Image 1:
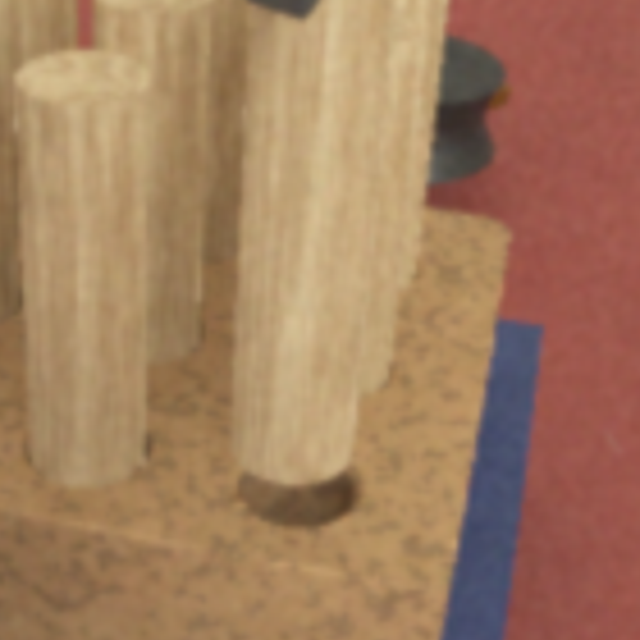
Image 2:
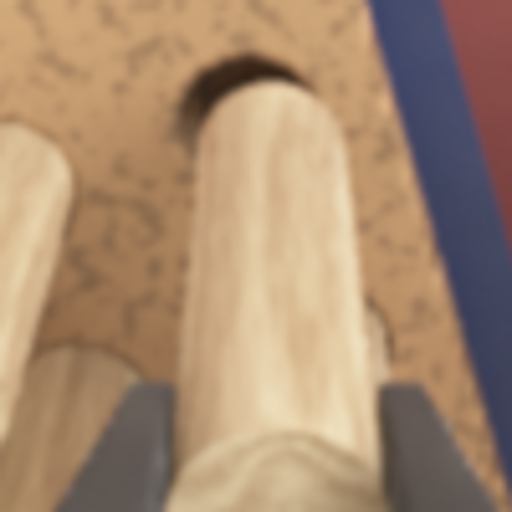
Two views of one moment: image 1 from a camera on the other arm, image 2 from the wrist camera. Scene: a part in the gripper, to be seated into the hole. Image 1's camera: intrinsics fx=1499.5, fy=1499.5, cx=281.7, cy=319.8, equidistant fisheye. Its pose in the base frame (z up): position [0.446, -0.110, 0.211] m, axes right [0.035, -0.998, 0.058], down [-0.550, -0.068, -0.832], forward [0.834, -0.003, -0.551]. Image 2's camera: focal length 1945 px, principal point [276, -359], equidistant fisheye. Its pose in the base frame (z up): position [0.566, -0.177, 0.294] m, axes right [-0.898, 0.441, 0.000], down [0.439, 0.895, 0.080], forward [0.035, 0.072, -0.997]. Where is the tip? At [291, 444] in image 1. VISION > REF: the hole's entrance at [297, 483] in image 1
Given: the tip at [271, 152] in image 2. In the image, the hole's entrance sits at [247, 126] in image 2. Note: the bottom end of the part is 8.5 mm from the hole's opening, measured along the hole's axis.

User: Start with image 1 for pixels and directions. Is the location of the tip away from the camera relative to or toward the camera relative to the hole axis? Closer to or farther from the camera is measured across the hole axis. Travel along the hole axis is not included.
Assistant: toward

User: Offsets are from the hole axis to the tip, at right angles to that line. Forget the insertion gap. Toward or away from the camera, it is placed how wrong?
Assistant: Too much toward the camera

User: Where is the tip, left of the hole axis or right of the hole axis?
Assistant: left

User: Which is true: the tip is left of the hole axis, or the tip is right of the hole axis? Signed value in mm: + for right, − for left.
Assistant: -1.2
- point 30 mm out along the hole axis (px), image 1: [313, 296]
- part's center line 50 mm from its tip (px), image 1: [317, 94]
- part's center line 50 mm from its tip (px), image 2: [274, 344]
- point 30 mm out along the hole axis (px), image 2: [243, 223]
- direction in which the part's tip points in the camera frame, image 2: [-0.01, -0.08, 1.00]
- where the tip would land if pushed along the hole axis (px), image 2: [271, 127]
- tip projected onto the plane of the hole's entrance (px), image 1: [287, 494]

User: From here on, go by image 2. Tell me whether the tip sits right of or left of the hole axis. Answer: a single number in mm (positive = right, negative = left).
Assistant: 2.7

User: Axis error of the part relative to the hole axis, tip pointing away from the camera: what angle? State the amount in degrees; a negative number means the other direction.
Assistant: 0

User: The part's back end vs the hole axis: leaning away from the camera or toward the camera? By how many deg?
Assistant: 0°
